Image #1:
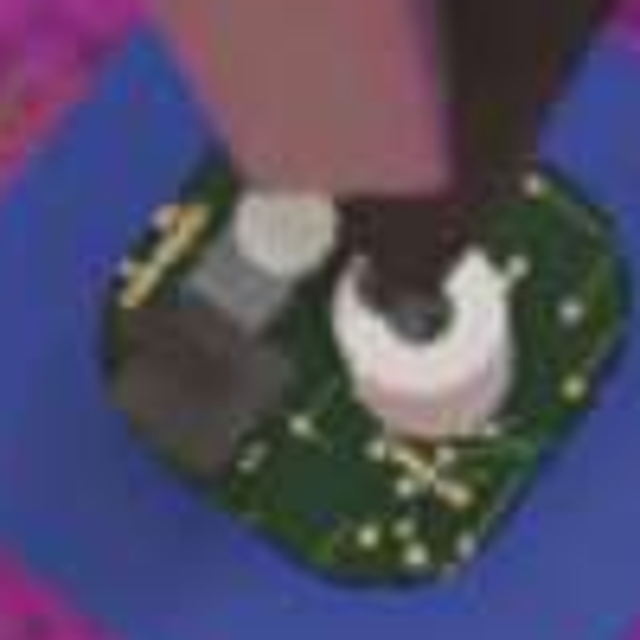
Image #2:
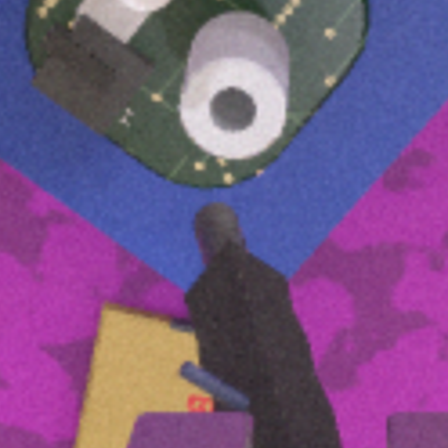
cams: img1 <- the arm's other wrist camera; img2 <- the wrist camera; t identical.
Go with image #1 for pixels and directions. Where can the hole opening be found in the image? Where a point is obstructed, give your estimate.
[419, 311]

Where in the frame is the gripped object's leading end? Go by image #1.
[388, 285]

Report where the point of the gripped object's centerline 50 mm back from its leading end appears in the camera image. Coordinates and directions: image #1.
[506, 29]

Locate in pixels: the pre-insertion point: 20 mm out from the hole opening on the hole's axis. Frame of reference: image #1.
[400, 237]

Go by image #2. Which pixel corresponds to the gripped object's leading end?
[215, 222]

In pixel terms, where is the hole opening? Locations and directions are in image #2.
[232, 110]

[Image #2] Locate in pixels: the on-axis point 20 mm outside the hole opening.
[222, 179]

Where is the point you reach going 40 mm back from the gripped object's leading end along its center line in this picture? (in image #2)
[273, 413]

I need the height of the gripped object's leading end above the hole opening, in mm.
22.4 mm

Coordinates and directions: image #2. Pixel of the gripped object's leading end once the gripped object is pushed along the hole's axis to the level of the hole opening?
[227, 141]

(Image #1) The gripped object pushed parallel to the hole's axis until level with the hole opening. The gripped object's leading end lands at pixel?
[411, 362]

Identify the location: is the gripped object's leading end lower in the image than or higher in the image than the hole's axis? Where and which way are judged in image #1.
lower

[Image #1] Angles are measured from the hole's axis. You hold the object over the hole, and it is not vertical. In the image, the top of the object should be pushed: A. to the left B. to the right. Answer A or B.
A
